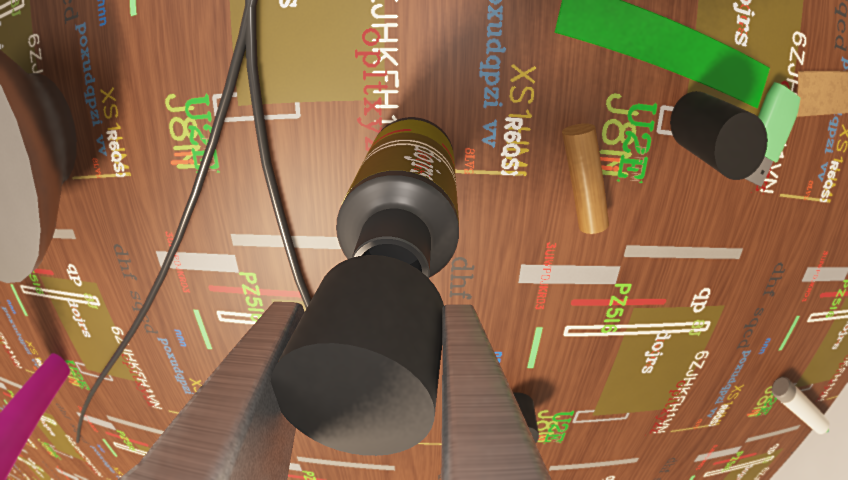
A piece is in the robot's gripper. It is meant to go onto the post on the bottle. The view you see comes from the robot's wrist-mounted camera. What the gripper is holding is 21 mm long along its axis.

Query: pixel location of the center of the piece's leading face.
(379, 311)

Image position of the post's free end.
(389, 272)

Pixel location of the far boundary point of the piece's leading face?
(370, 357)

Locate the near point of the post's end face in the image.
(396, 238)

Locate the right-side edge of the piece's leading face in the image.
(443, 326)

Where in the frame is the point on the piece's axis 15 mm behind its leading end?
(360, 373)

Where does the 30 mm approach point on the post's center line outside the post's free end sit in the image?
(367, 389)

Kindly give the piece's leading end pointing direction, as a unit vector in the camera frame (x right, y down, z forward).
[0.10, -0.45, 0.89]

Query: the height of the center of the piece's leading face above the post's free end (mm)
13.9

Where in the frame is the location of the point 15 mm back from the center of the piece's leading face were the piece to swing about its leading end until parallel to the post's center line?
(367, 377)

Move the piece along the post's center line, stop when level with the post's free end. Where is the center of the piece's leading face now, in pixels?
(388, 266)

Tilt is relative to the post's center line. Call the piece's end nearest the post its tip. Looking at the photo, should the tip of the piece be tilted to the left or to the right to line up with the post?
To the left.

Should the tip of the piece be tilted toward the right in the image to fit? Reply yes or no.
no

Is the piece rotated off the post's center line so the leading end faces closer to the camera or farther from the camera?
Farther

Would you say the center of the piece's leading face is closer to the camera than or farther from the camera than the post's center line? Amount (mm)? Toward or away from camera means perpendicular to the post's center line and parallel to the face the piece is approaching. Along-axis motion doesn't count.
1.4 mm closer

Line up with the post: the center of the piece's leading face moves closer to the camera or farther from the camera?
Farther
